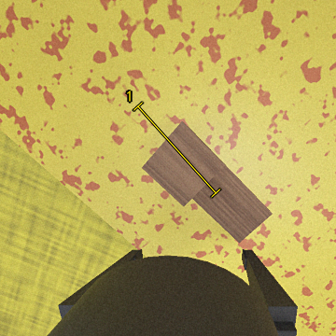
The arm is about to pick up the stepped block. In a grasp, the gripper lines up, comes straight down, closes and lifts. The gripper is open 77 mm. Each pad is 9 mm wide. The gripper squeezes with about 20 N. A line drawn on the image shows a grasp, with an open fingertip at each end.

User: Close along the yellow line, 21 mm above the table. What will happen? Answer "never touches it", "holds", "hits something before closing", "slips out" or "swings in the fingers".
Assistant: holds
